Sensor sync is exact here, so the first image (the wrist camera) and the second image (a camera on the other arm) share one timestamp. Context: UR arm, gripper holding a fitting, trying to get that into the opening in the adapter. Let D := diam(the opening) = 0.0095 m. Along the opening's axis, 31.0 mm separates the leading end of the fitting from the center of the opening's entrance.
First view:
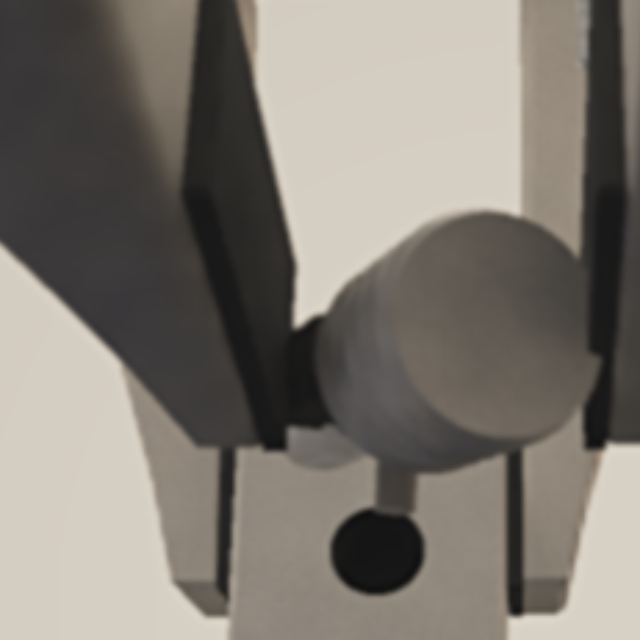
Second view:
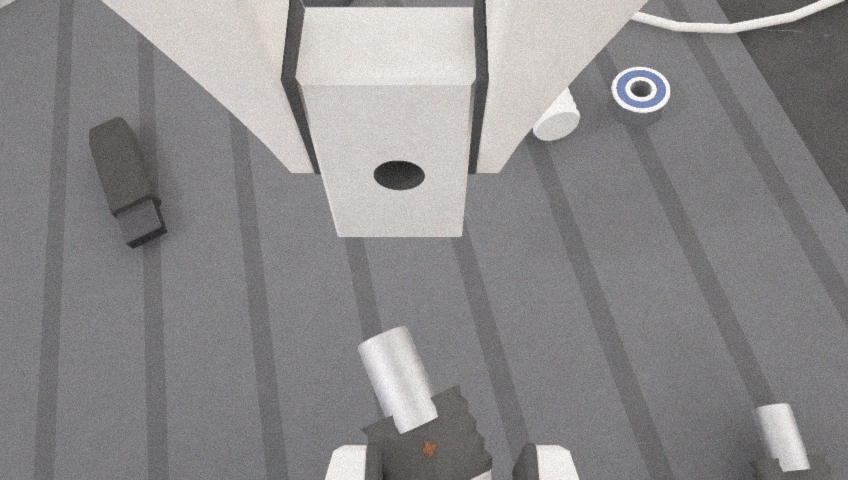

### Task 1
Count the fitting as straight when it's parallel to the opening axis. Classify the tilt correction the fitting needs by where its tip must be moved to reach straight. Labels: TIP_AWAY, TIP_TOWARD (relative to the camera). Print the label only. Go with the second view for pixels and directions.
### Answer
TIP_AWAY
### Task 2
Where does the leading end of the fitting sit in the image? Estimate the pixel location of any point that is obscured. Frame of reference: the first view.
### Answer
[318, 420]
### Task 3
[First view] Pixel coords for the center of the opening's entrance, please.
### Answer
[377, 550]
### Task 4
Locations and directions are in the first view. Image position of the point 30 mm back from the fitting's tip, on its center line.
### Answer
[450, 351]
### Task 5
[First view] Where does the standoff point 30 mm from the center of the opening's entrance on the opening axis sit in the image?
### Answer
[344, 422]
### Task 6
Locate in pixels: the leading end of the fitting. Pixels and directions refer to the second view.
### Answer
[381, 336]
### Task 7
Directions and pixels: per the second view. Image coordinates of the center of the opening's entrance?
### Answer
[399, 175]
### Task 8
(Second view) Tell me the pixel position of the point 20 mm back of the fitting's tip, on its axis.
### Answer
[432, 457]
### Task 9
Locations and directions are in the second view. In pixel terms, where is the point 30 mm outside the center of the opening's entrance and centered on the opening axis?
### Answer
[394, 329]
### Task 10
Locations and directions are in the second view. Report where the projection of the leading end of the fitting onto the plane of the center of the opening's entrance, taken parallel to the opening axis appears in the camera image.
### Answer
[388, 176]
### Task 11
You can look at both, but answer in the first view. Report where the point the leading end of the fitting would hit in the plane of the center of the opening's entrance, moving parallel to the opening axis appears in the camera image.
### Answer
[357, 553]
